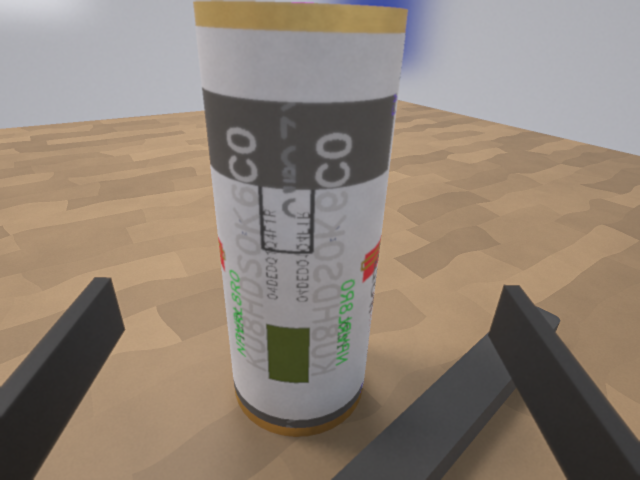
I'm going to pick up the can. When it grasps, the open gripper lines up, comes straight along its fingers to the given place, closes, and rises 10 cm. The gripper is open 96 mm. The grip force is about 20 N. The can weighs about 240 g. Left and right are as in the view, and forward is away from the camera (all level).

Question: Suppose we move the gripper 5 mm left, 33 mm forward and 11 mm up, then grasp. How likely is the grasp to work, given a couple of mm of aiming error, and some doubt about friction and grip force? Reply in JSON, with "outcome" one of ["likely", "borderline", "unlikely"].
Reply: {"outcome": "likely"}

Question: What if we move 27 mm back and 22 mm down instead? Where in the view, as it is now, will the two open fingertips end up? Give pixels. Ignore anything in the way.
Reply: (88, 458) and (515, 461)

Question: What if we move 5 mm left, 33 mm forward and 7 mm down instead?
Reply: (153, 256) and (438, 262)

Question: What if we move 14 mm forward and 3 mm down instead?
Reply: (143, 281) and (473, 287)

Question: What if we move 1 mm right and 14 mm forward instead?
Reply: (145, 272) and (479, 278)
